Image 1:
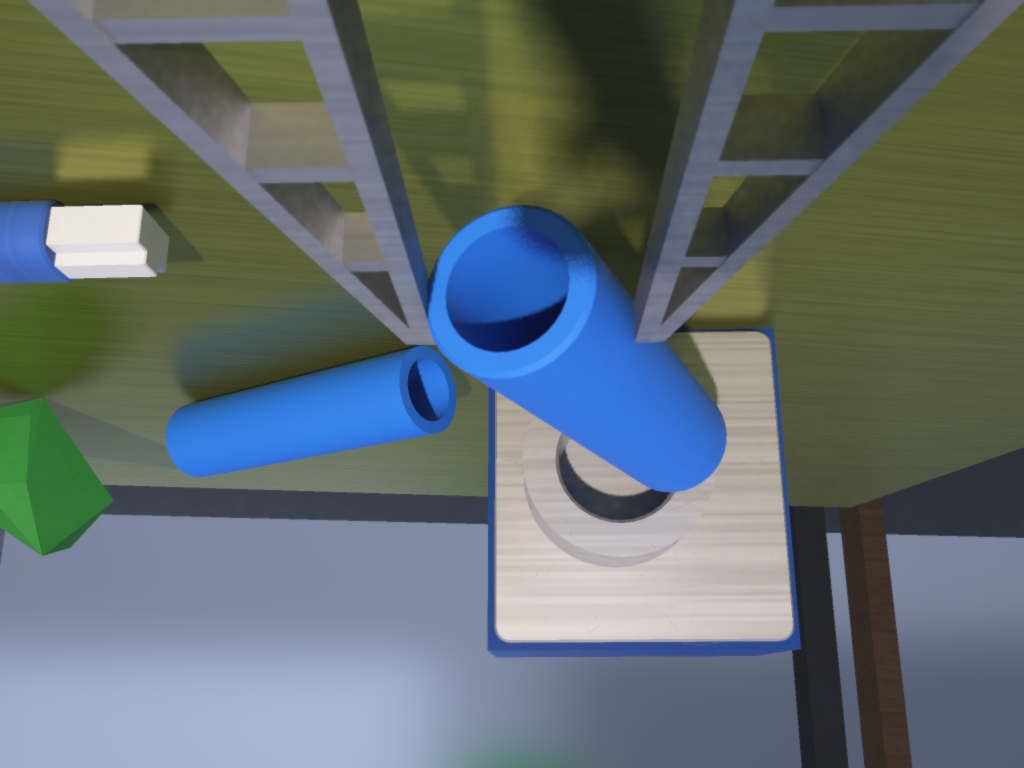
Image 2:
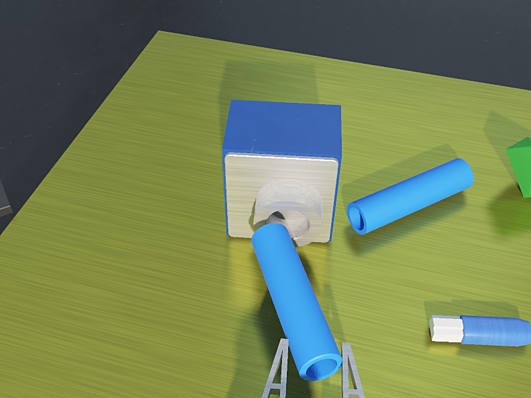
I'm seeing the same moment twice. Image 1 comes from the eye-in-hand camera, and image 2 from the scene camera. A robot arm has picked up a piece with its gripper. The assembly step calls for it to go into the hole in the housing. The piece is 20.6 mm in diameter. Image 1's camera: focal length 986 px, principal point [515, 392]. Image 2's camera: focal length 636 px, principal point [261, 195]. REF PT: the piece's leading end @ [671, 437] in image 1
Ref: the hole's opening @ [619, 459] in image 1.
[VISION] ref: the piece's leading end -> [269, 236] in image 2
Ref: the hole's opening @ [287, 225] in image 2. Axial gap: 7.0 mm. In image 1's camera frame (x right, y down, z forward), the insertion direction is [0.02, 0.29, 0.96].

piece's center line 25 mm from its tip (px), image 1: [637, 407]
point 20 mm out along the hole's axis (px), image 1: [628, 433]
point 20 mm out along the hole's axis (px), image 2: [285, 253]
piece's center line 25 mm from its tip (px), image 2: [283, 271]
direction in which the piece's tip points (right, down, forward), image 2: [-0.27, -0.66, 0.70]
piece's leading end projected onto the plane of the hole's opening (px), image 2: [270, 227]
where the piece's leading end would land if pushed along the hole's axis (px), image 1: [666, 446]
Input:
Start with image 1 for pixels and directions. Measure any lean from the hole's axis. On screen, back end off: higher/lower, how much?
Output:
Lower, 2°
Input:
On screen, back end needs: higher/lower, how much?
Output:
Higher, 2°
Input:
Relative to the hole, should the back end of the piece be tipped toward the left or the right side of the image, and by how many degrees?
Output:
Toward the right side, 20 degrees
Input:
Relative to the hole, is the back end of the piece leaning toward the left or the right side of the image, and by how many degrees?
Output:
Toward the left side, 20 degrees
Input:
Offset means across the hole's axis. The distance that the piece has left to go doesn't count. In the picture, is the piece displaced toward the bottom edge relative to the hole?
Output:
No
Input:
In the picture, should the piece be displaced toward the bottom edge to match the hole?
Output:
Yes
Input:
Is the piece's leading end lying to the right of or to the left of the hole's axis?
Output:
right
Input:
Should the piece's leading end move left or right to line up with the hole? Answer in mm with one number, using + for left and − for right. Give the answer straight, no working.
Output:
9.3
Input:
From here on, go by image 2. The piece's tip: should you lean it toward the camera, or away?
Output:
toward
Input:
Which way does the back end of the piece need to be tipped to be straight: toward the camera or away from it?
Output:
The back end needs to be tipped away from the camera.
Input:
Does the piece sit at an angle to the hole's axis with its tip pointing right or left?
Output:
left
